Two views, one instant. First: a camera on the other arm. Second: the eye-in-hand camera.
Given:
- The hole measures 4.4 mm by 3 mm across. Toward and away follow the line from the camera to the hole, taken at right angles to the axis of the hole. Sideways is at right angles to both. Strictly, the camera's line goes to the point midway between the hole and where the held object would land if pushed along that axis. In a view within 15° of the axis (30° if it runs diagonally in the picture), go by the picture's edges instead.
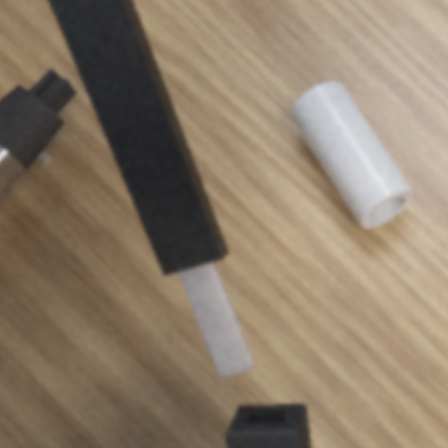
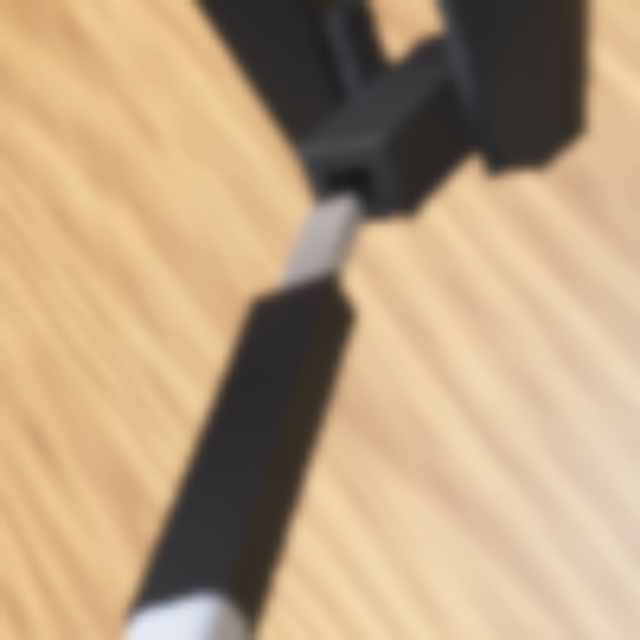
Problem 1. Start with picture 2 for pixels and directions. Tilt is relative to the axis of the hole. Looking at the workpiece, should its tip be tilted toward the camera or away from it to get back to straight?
toward
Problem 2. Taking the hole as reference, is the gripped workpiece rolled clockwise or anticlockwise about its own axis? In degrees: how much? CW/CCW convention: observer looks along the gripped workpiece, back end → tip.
Hard to tell from this view: somewhere between 5 degrees clockwise and 23 degrees anticlockwise. A closer look or another angle would help.
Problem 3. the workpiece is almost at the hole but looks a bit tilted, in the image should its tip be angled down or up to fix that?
its tip should be angled down.
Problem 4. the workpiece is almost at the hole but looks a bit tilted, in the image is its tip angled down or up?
its tip is angled up.
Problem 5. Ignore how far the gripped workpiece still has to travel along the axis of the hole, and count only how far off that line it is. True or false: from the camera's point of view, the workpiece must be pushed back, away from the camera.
True
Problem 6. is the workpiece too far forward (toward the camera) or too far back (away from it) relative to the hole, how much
too far forward, 2.0 mm
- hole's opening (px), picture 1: [266, 416]
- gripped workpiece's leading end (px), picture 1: [239, 370]
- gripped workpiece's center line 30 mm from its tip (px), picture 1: [123, 80]
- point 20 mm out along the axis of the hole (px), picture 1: [240, 243]
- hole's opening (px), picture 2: [351, 186]
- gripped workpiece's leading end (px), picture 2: [337, 215]
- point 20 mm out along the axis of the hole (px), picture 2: [219, 314]
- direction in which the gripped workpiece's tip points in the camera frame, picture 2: [0.10, -0.61, 0.79]
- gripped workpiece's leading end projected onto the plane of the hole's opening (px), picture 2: [374, 179]
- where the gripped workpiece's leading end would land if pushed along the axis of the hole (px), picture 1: [247, 418]
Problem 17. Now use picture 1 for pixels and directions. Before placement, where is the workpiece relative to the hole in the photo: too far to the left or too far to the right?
It's too far to the left.
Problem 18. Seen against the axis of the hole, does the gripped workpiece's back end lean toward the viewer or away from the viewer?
away
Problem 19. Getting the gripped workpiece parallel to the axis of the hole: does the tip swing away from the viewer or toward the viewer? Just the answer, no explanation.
away
